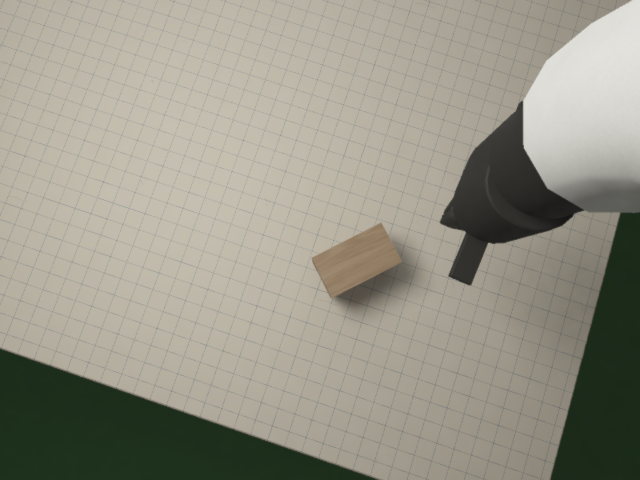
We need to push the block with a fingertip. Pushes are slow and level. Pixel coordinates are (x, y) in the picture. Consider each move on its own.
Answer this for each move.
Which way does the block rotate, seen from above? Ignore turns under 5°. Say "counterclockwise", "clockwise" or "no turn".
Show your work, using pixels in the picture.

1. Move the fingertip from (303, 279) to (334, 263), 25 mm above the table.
Center of mass: (354, 262)
Looking along the push, its line passes 8 mm left of the center of mass.
Pushing on the left turns it clockwise.
Answer: clockwise

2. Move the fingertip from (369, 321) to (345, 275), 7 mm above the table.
Center of mass: (354, 262)
Looking along the push, its line passes 12 mm left of the center of mass.
Pushing on the left turns it clockwise.
Answer: clockwise

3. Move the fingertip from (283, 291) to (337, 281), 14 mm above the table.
Center of mass: (354, 262)
Looking along the push, its line passes 16 mm right of the center of mass.
Pushing on the right turns it counterclockwise.
Answer: counterclockwise

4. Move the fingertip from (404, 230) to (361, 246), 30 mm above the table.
Center of mass: (354, 262)
Looking along the push, its line passes 12 mm right of the center of mass.
Pushing on the right turns it counterclockwise.
Answer: counterclockwise

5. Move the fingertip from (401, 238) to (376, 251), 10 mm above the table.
Center of mass: (354, 262)
The line of the push goes through the center of mass.
That leaves almost no lever to turn it.
Answer: no turn

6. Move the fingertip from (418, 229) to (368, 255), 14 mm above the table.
Center of mass: (354, 262)
The line of the push goes through the center of mass.
That leaves almost no lever to turn it.
Answer: no turn

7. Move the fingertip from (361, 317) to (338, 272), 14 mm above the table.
Center of mass: (354, 262)
Looking along the push, its line passes 19 mm left of the center of mass.
Pushing on the left turns it clockwise.
Answer: clockwise

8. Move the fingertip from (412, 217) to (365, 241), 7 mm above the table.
Center of mass: (354, 262)
Looking along the push, its line passes 16 mm right of the center of mass.
Pushing on the right turns it counterclockwise.
Answer: counterclockwise
